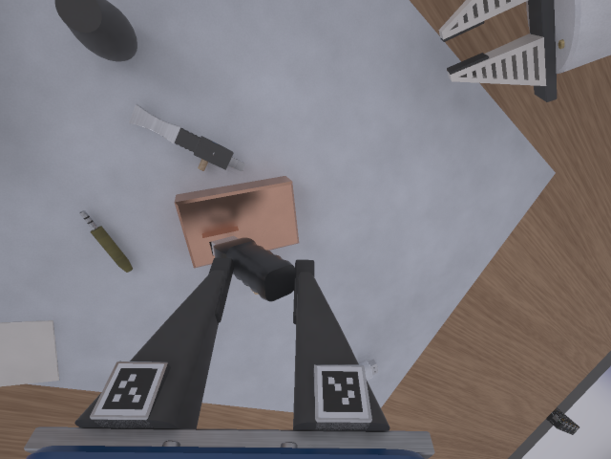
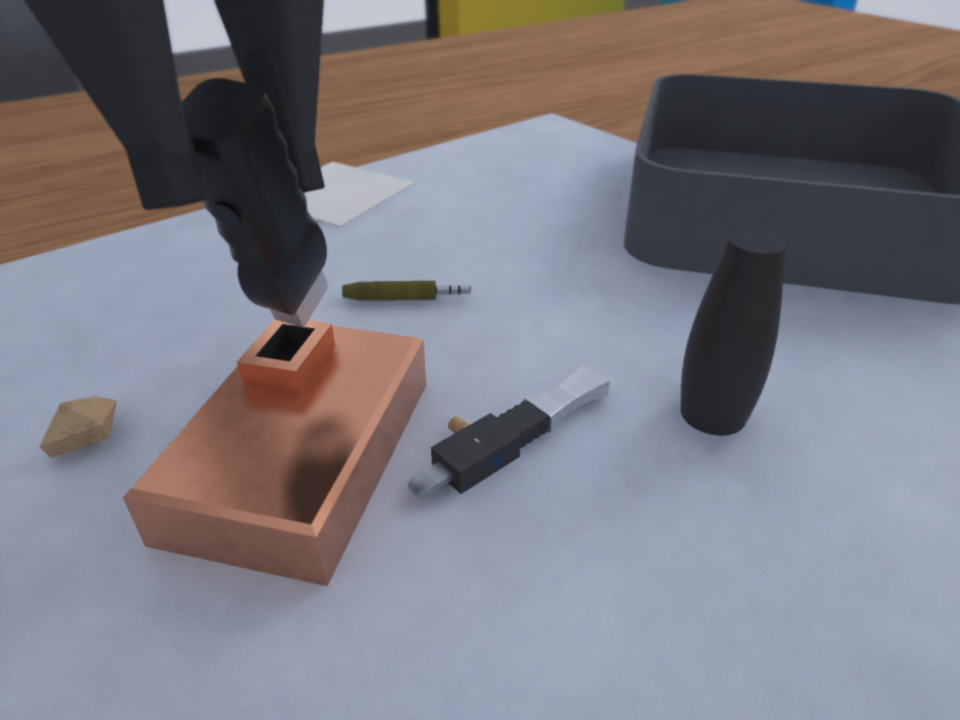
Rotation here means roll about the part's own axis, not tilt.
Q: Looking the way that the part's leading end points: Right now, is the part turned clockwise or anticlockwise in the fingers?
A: anticlockwise
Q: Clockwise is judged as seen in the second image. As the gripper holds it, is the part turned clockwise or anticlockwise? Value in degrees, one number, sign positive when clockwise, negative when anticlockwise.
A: -3.6
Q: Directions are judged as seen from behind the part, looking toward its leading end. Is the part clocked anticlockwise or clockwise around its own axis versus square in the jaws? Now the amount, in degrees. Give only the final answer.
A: anticlockwise, 3.6°
